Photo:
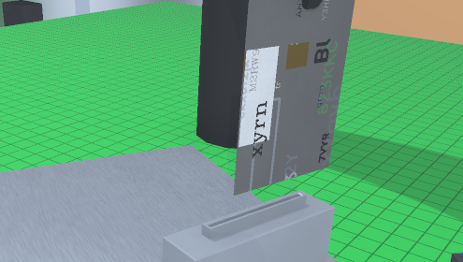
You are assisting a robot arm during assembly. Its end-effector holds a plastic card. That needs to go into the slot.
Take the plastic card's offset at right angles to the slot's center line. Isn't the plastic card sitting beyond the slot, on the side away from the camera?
No
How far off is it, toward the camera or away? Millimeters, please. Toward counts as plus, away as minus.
+6.8 mm
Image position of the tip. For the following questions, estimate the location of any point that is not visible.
[283, 180]
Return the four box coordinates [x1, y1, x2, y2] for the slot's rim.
[207, 193, 301, 226]
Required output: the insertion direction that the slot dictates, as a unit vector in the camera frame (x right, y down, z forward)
[-0.03, 0.89, 0.46]
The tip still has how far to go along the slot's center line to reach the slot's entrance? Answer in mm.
18.1 mm
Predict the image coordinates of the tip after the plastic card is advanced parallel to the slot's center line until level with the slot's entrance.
[278, 218]
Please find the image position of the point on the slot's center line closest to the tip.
[260, 171]
